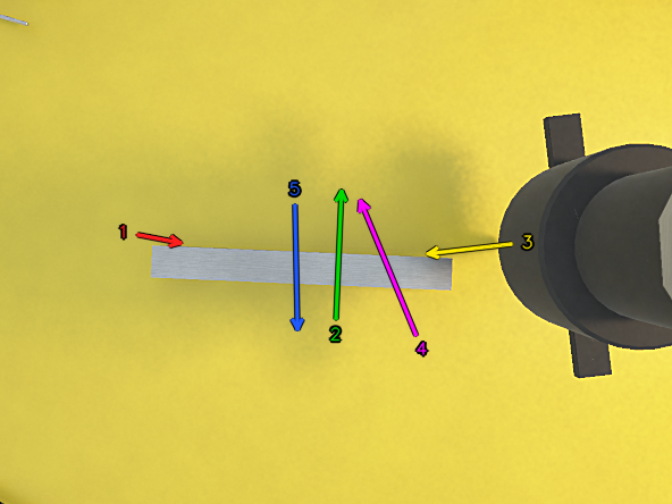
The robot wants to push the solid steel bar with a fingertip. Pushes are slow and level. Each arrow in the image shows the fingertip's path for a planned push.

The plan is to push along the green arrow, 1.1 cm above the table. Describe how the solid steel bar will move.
It slides, and turns counterclockwise by about 35° (seen from above).
